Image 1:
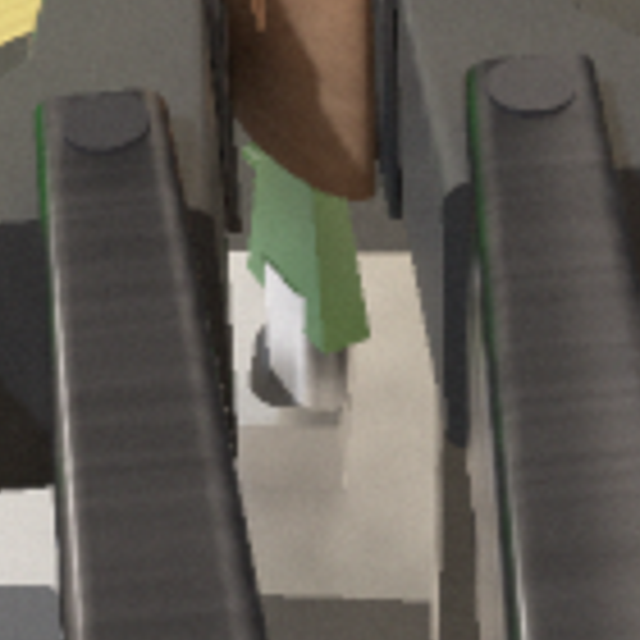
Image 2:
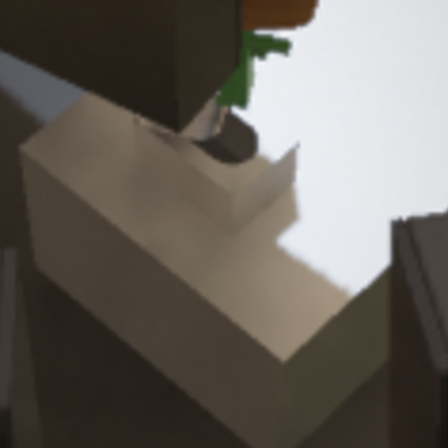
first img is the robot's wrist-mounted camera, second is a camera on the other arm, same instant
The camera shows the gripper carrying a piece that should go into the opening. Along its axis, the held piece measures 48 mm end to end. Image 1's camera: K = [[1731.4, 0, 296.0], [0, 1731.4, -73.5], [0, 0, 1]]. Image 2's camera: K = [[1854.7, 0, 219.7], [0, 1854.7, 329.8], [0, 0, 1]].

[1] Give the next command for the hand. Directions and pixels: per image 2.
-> Swing the piece's upper end 7° left and 6° away from the camera, pivoting on its bottom. Roll it 33° clockwise, as seen from its upper end. Shift the piece 3.6 mm right and 0.6 mm towards the camera. Then guide it straight in.
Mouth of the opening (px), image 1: [287, 359]
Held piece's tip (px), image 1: [310, 378]
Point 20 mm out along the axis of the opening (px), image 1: [271, 158]
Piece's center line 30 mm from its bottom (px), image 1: [294, 19]
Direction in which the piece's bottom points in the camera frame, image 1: [0.04, 0.92, 0.39]
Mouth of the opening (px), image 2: [216, 129]
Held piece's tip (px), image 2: [178, 116]
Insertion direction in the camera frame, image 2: [-0.01, 0.51, 0.86]
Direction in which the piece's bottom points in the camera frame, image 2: [-0.12, 0.41, 0.91]
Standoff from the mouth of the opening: 1.2 mm
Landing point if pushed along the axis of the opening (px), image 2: [178, 124]
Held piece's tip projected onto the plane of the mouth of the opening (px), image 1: [310, 389]

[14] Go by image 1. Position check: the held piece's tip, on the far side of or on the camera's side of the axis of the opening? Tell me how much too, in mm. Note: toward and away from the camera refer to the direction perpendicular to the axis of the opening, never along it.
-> Camera's side, 3.3 mm
